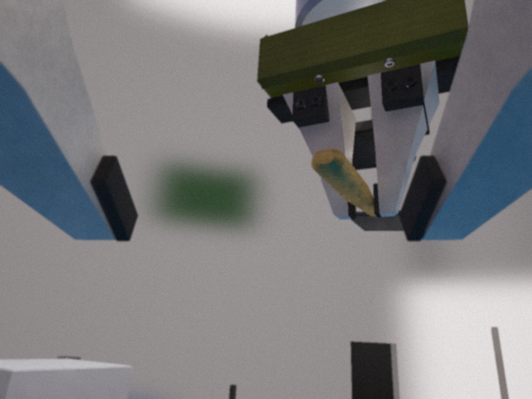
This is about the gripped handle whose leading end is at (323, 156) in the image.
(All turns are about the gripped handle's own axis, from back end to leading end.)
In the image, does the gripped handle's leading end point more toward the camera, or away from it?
Toward

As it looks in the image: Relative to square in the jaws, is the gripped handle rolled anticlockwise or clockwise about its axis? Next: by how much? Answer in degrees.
Clockwise, 3°
